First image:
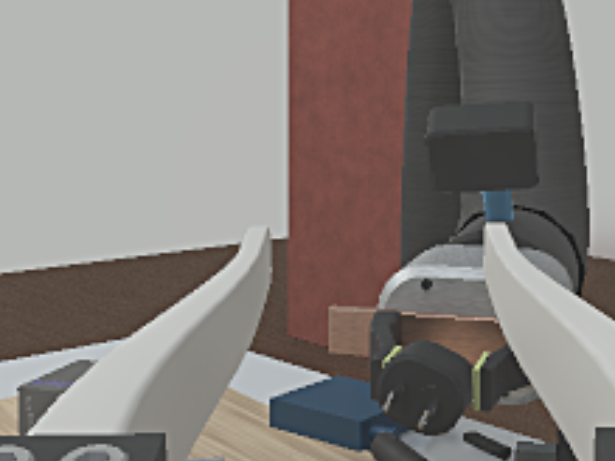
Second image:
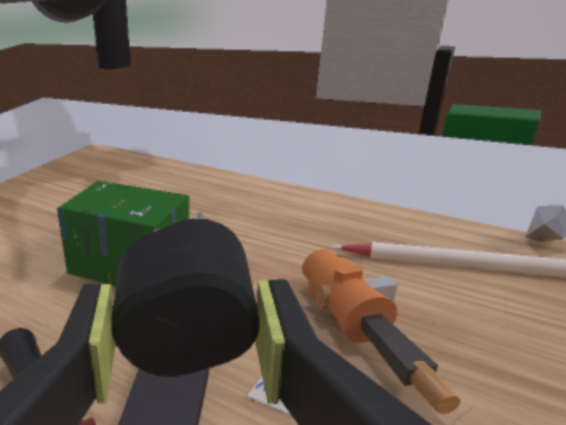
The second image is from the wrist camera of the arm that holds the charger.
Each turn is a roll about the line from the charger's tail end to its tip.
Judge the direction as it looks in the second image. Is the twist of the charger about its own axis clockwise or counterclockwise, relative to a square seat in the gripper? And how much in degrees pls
22° counterclockwise
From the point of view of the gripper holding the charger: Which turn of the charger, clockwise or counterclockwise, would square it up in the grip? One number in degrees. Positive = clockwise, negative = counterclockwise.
22
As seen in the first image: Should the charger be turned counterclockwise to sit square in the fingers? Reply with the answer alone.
yes
